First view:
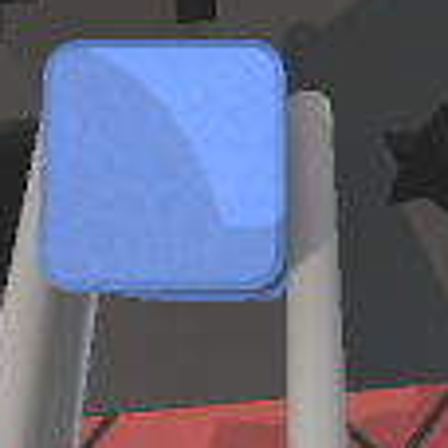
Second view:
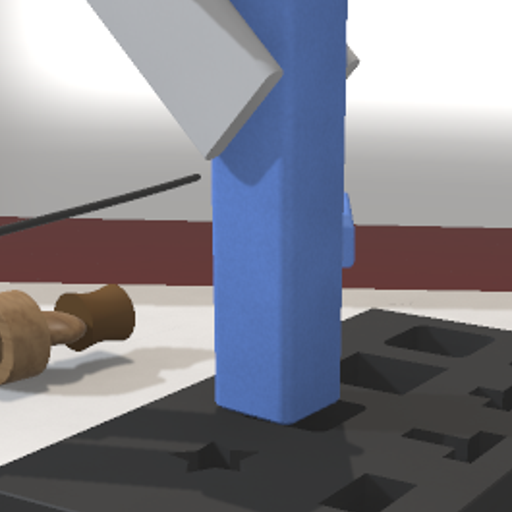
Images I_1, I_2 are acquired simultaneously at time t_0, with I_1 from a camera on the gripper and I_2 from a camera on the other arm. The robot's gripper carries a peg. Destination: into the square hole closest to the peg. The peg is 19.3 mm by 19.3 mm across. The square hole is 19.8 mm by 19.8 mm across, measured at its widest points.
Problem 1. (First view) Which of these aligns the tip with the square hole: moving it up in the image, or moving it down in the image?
Up
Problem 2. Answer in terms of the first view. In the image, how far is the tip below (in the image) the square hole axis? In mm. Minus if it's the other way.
5.9
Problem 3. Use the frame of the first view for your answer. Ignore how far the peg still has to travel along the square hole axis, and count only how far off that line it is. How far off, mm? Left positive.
-1.2 mm
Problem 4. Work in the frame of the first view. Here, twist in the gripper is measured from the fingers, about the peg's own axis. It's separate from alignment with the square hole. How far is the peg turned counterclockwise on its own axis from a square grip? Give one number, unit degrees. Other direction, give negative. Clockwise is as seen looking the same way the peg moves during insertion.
0
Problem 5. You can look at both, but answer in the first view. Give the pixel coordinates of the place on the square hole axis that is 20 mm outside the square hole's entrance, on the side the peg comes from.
[195, 175]
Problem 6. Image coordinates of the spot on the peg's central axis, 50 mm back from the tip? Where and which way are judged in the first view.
[195, 201]
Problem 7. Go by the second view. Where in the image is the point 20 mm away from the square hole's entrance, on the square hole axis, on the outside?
[306, 313]
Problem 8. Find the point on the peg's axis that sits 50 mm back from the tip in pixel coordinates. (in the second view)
[278, 153]
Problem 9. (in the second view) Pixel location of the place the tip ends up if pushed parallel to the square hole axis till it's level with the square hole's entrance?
[278, 406]
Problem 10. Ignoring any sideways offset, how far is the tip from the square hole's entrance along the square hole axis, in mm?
0.7 mm
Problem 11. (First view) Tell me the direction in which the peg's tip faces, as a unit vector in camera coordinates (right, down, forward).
[0.01, 0.29, 0.96]
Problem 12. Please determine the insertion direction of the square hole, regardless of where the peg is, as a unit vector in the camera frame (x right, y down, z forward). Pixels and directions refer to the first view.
[0.05, 0.27, 0.96]
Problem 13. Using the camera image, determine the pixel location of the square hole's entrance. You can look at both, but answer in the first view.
[209, 184]
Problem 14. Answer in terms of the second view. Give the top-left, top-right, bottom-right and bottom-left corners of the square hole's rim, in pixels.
[236, 415], [289, 389], [371, 406], [322, 434]
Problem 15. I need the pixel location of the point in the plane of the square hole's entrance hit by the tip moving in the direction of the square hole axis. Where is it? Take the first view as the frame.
[217, 227]
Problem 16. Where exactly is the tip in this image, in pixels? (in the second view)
[278, 403]
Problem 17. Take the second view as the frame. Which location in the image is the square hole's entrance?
[305, 410]
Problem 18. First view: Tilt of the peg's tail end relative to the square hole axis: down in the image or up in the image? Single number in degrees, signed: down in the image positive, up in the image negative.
-1
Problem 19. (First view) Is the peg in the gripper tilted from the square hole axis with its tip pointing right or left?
Left
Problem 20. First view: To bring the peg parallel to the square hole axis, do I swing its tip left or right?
Right
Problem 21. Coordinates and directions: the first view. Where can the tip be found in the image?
[217, 227]
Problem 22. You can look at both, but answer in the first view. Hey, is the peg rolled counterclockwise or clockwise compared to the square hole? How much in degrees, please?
Clockwise, 5 degrees
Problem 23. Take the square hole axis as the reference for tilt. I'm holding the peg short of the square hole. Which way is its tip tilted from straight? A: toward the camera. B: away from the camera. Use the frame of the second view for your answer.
B
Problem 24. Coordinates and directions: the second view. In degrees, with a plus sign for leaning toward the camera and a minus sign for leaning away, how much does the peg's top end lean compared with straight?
+3°
